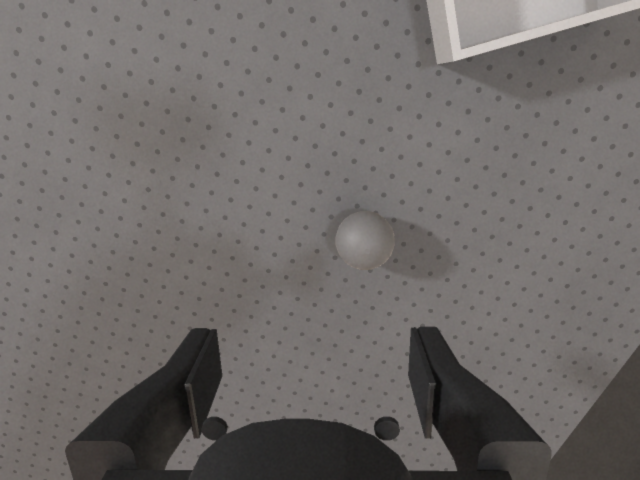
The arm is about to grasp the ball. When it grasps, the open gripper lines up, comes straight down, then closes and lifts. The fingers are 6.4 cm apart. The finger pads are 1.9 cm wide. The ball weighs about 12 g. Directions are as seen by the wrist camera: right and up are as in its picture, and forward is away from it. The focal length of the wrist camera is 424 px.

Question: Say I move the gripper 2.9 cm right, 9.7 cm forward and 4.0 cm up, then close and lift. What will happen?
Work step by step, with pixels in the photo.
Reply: Open fingertips: [310, 237] and [423, 235]
Their height above the table: 2.0 cm
Way in: clear.
The fingers overlap it by 1.4 cm from their tips.
Width at the pads: 3.2 cm
Once gripped, the pads press on it about 10° from head-on.
Weight: about 12 g
Center of mass: [364, 240], 0.4 cm horizontally from the middle of where it's gripped
The pads can hold that.
Answer: It's held firmly, and lifts cleanly.

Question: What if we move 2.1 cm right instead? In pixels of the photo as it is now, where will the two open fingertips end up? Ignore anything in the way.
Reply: [282, 352] and [472, 351]
